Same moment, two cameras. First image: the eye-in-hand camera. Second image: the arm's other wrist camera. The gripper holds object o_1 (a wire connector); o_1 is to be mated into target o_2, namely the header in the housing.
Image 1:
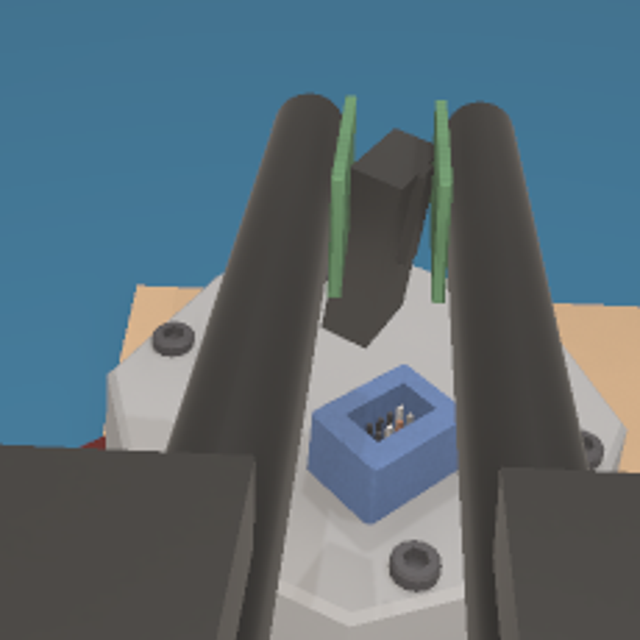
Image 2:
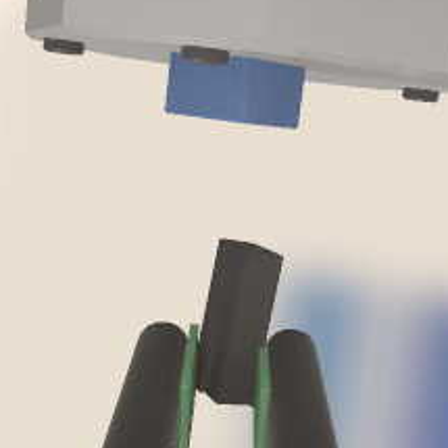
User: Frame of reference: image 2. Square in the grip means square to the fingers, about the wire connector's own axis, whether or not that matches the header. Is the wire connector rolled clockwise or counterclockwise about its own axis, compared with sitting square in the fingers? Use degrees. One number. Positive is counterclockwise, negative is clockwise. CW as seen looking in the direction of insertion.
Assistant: -24.5
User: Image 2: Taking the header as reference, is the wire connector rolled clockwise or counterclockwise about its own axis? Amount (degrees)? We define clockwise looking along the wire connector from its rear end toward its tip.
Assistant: 21.5° counterclockwise
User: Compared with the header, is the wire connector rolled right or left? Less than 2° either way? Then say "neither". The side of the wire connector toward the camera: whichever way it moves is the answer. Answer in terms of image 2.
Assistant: left
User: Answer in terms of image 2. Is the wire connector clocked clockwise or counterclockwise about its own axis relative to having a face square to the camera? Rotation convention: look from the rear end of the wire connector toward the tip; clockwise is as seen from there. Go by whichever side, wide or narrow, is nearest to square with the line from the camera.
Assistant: clockwise
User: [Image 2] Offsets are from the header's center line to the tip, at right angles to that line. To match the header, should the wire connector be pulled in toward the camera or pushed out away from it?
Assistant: Pushed out
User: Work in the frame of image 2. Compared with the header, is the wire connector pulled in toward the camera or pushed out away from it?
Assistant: Pulled in
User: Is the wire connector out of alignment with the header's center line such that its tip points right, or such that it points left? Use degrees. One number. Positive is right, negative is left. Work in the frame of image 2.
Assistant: 4.7
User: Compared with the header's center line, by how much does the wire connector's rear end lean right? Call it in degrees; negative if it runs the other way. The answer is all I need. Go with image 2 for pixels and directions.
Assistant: -4.7
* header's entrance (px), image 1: [391, 411]
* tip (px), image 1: [362, 317]
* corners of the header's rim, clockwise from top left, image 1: [345, 414], [403, 382], [436, 408], [377, 442]
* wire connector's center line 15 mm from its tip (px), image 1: [383, 222]
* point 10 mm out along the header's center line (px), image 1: [398, 353]
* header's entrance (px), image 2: [230, 121]
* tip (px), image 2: [251, 246]
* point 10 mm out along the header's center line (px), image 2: [223, 181]
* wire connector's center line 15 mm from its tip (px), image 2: [232, 335]
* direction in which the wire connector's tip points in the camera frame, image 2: [0.20, -0.97, -0.12]
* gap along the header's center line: 1.94 cm
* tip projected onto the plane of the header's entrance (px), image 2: [266, 125]
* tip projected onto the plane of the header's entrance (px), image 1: [348, 435]
